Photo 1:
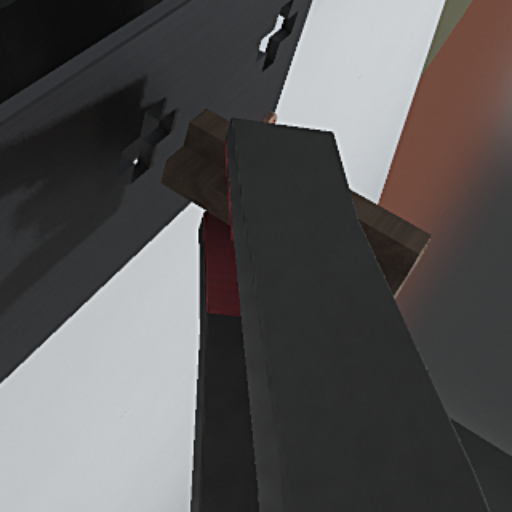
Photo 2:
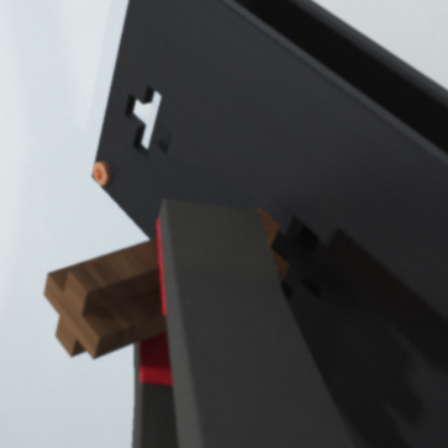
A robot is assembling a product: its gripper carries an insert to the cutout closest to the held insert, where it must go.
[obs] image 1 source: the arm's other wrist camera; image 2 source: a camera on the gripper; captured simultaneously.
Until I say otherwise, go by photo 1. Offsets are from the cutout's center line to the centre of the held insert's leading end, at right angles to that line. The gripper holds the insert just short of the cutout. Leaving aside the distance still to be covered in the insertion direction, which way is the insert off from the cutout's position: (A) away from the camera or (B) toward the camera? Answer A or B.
A
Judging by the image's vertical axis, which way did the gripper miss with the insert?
Up
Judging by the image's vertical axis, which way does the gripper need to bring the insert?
Down
